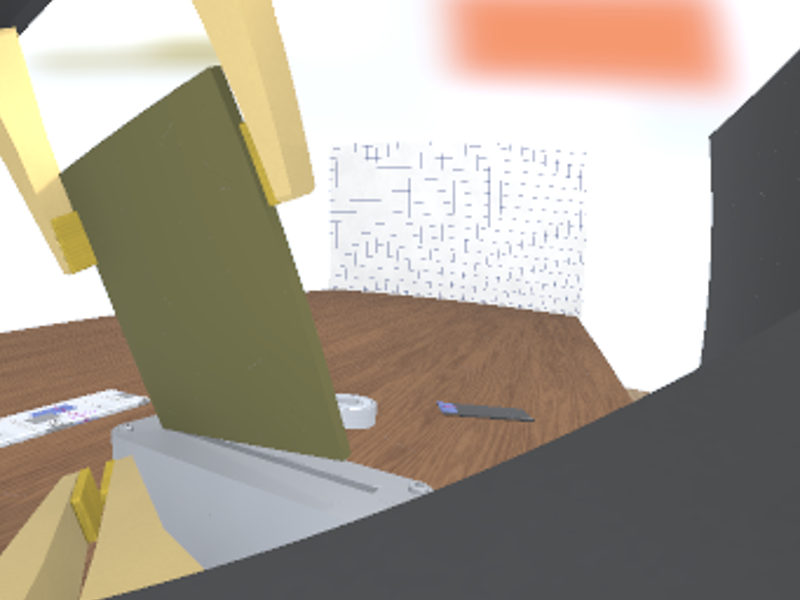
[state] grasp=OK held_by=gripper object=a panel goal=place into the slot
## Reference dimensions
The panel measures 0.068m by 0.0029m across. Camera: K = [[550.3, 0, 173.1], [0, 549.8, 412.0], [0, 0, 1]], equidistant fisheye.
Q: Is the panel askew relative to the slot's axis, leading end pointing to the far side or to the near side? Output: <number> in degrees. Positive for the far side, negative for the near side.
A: 6

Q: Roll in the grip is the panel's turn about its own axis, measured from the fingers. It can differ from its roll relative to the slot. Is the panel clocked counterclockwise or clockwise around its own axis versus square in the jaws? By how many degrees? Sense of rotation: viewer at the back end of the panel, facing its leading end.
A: clockwise, 8 deg

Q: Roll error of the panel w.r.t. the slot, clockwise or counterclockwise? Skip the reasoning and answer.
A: clockwise

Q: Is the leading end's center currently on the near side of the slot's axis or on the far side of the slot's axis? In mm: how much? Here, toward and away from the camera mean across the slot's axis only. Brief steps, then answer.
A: Leading end at [240, 440], slot at [260, 453]
Gap along the axis ≈ 6.5 mm
Pushed straight in, it lands at [240, 464]
Its miss has a component of 11.0 px to the near side
Scale that way ≈ 1.39 px/mm
Offset = 11.0 / 1.39 = 7.9 mm
Answer: near side, 7.9 mm

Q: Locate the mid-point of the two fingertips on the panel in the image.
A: [165, 239]

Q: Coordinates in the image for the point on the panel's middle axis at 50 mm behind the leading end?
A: [169, 249]

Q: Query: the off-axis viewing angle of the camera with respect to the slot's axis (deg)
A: 69 deg

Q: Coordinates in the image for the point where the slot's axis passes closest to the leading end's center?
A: [261, 430]

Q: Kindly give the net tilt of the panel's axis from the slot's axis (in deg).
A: 20 deg
